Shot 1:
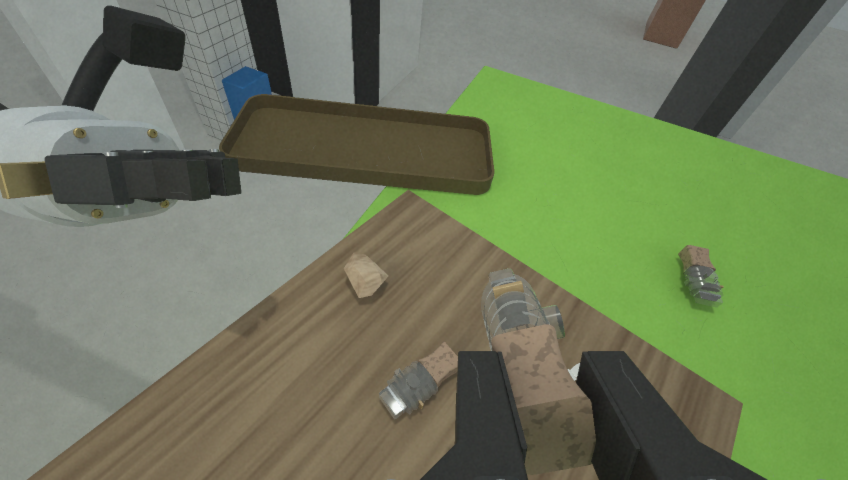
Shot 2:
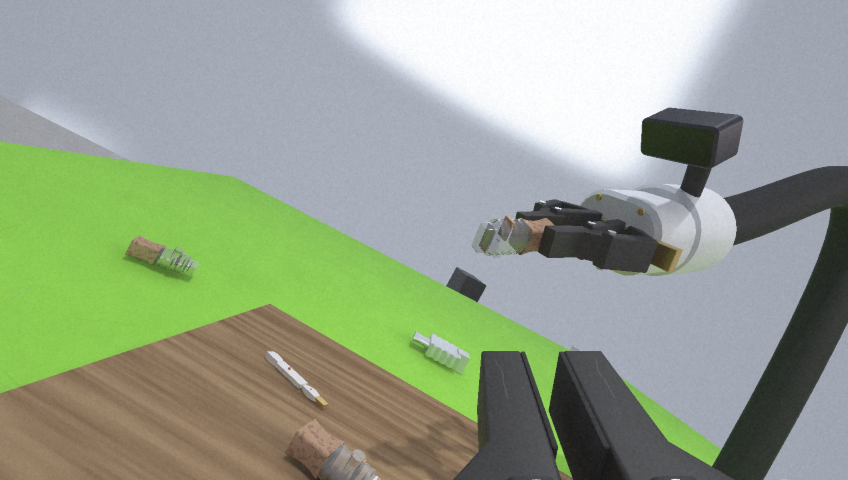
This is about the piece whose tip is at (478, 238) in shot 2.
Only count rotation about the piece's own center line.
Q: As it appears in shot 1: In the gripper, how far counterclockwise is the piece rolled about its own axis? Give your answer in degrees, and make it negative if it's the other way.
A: +15
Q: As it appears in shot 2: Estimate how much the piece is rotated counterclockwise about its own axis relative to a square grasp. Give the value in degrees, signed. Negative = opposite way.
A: -15
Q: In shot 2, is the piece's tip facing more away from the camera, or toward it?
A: toward
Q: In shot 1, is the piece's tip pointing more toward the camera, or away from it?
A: away
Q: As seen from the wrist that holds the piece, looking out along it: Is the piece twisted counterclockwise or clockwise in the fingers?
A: counterclockwise
